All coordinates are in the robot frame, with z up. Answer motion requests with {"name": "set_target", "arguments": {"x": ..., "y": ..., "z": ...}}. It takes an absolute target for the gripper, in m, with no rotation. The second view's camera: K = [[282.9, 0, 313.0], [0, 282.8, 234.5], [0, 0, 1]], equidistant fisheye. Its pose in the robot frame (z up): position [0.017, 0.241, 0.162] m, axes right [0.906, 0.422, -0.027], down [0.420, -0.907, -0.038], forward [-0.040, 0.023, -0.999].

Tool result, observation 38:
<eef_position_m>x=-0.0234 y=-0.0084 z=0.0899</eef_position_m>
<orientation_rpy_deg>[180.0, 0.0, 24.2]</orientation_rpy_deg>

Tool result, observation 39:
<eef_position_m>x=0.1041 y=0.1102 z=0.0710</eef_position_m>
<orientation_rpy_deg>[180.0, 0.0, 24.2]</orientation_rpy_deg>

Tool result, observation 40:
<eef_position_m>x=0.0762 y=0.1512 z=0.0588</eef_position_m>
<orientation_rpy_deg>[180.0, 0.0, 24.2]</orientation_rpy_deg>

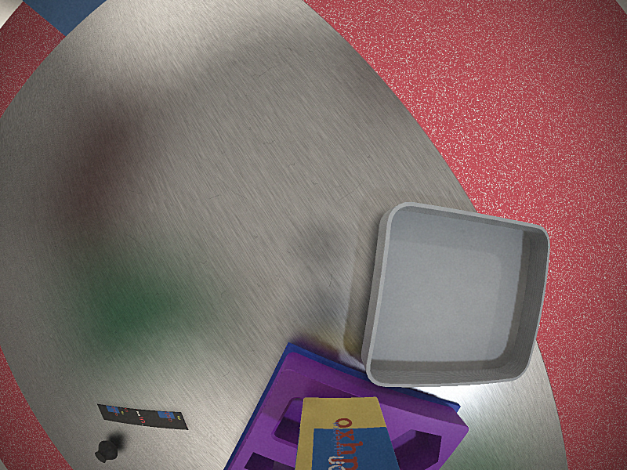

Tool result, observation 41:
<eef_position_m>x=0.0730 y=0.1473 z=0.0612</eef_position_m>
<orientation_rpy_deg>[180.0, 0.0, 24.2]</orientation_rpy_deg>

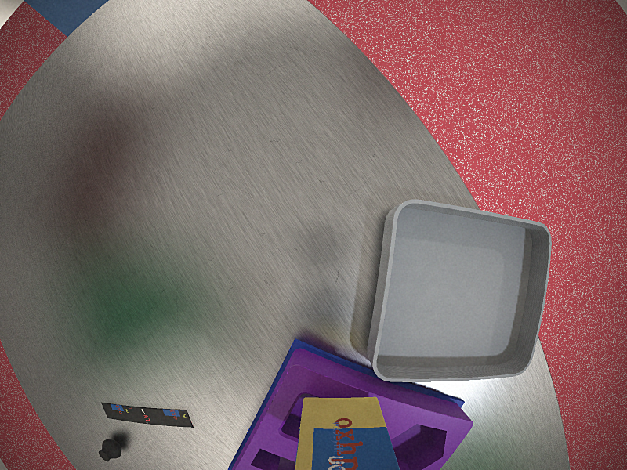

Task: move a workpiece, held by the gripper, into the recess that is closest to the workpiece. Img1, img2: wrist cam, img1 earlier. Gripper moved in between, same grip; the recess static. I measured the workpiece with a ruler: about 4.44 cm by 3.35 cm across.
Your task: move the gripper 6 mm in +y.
{"name": "set_target", "arguments": {"x": 0.0730, "y": 0.1533, "z": 0.0612}}

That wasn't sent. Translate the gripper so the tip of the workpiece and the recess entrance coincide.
{"name": "set_target", "arguments": {"x": 0.0696, "y": 0.1329, "z": 0.0548}}

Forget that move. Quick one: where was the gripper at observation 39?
x=0.1041 y=0.1102 z=0.0710
